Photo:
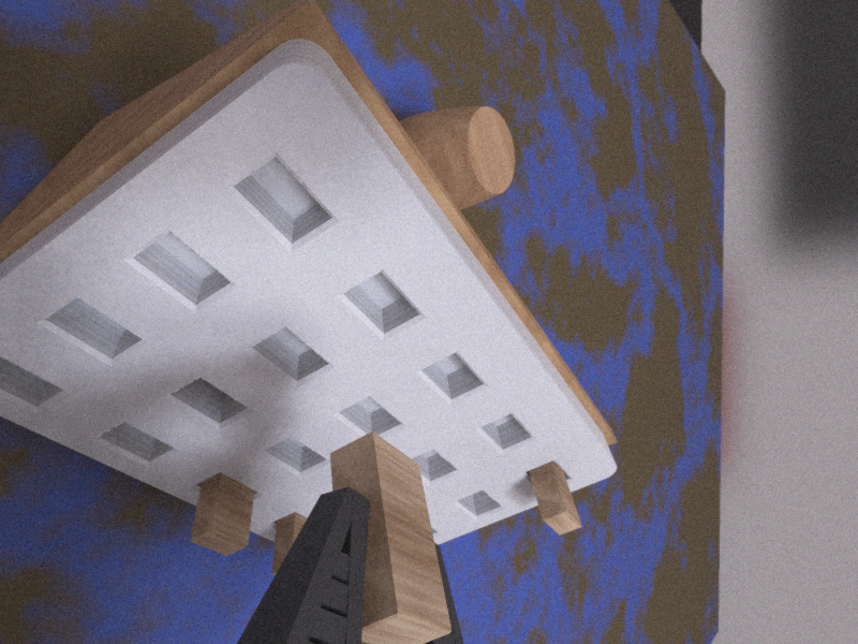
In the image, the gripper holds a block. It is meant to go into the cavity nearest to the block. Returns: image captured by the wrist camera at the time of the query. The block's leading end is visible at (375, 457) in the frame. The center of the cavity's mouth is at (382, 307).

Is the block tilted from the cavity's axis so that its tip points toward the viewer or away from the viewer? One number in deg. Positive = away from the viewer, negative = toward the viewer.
-2

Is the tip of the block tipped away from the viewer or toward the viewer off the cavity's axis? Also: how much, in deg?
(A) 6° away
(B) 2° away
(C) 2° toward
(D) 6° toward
C

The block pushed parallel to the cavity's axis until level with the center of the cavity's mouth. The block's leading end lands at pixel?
(366, 291)

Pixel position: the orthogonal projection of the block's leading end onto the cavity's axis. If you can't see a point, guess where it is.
(397, 471)

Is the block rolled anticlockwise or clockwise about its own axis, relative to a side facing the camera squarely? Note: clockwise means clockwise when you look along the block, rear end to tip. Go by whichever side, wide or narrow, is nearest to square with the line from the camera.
anticlockwise

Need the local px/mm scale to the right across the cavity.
4.2

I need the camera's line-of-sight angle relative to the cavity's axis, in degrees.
42

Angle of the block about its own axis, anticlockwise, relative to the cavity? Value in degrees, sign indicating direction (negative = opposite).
-1

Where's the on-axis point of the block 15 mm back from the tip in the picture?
(387, 542)

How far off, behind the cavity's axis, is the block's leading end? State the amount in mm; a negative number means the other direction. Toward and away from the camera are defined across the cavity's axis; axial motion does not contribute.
-5.3

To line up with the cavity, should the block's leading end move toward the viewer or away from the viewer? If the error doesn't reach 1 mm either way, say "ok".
away

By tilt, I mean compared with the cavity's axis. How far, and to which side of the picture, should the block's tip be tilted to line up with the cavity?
4° to the right

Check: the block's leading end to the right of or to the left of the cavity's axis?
left

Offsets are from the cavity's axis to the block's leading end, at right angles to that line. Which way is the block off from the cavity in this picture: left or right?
left

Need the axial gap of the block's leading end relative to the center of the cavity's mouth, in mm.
44.5
